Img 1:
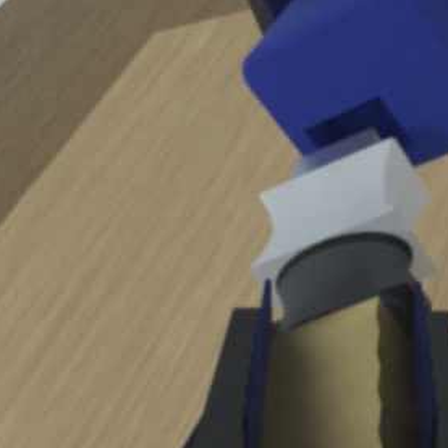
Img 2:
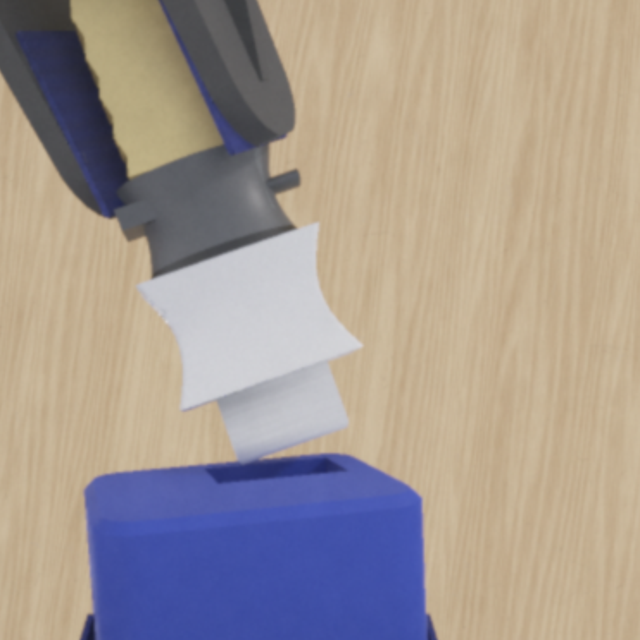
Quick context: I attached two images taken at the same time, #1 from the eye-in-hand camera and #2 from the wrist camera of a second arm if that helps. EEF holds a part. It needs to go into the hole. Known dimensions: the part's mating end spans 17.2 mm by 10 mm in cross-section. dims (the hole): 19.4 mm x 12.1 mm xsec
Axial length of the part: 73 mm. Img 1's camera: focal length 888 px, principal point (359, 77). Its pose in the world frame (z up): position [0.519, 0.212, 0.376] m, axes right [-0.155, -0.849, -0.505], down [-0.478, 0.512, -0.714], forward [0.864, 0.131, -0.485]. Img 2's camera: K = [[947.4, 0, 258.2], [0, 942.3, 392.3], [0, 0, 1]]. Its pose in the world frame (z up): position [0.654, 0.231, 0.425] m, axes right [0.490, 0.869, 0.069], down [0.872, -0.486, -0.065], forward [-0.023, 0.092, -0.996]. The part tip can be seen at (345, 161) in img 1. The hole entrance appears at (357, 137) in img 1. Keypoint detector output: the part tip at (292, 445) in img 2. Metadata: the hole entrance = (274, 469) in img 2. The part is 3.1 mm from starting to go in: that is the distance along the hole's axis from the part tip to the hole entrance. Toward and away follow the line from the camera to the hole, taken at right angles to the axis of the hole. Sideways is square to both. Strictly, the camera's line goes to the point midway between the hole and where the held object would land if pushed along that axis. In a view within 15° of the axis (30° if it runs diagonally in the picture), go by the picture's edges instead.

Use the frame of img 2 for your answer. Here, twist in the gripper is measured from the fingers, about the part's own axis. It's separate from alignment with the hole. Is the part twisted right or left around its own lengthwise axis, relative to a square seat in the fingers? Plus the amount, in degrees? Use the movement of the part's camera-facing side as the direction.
29° right
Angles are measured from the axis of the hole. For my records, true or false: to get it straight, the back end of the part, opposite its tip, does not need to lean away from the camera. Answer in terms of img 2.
True
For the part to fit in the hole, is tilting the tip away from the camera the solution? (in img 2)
Yes
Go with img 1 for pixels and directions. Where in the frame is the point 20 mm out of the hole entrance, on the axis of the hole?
(322, 202)
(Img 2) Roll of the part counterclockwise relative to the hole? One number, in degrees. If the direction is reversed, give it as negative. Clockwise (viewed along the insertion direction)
-9
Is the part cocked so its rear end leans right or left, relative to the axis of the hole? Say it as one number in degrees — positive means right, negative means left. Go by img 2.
-17
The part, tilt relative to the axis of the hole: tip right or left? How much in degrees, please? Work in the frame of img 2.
17° right
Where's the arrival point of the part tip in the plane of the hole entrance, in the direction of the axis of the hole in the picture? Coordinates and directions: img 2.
(293, 465)
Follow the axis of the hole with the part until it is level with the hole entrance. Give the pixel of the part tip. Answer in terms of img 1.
(350, 151)
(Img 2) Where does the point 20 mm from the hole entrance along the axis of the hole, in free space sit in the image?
(267, 335)
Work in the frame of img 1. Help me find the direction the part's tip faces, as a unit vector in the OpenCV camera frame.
[0.00, -0.54, 0.84]
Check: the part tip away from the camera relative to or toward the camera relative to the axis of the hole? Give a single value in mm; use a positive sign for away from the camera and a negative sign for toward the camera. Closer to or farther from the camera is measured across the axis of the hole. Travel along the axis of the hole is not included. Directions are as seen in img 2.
3
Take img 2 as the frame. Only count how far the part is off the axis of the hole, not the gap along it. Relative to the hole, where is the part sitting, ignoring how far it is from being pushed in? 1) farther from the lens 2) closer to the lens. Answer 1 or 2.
1
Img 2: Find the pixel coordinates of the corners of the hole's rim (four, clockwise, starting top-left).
(204, 468), (325, 457), (349, 471), (217, 483)
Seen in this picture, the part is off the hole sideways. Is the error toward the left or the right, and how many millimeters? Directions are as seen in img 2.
Toward the right, 3 mm
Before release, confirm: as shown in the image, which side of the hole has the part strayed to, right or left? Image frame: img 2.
Right
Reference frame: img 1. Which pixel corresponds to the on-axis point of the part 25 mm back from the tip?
(344, 252)
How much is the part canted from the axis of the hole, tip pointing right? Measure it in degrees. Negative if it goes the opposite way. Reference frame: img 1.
-17
